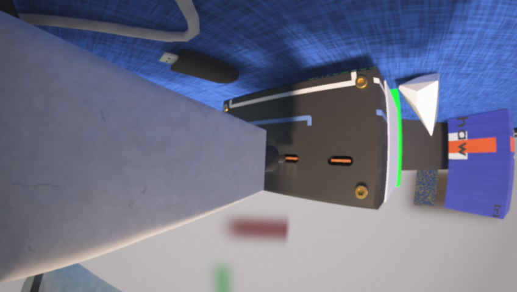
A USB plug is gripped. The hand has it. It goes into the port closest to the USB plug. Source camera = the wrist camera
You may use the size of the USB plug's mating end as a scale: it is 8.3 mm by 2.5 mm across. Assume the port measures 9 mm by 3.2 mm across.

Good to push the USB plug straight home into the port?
Yes. It's lined up and straight, so push it straight in.
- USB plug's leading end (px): (276, 158)
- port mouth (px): (288, 158)
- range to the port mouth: 7.3 cm
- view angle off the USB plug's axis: 39 degrees
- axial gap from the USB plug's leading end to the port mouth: 6.9 mm
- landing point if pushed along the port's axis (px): (288, 158)
